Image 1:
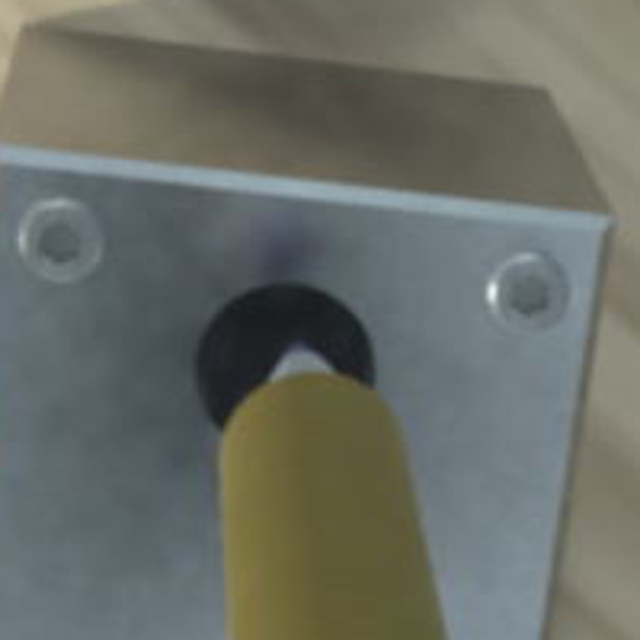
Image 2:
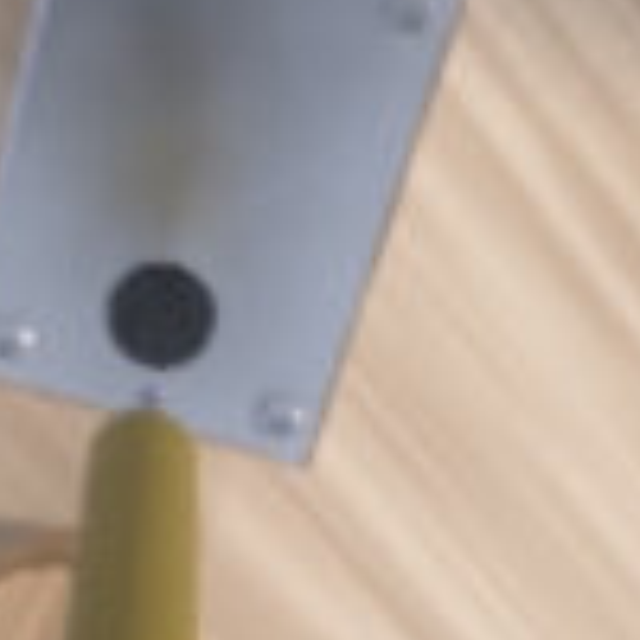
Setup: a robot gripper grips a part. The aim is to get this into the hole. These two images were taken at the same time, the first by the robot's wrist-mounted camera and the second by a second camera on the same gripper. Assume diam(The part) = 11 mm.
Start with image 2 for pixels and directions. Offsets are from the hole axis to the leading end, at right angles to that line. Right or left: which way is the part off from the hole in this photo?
It's off to the left.
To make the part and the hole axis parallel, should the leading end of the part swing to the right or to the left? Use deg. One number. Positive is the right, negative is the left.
0
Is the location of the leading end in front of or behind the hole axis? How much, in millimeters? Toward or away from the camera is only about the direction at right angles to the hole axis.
5 mm behind
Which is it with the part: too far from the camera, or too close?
Too far from the camera, 5 mm.
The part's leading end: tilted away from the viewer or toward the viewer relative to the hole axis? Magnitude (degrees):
1 deg away
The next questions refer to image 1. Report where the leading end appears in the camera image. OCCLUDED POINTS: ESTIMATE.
(298,350)
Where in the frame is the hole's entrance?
(285,371)
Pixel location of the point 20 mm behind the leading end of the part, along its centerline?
(311,450)
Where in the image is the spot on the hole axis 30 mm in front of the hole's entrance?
(299,510)
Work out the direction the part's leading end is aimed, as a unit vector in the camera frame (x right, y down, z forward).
[-0.09, -0.39, 0.92]
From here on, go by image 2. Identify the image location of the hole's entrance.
(161,316)
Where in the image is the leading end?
(148,391)
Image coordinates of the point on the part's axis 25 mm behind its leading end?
(142,472)
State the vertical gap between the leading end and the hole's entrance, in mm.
12
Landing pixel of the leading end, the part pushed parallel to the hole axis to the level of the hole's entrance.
(149,356)
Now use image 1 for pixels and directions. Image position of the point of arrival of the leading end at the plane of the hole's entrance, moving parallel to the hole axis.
(293,303)
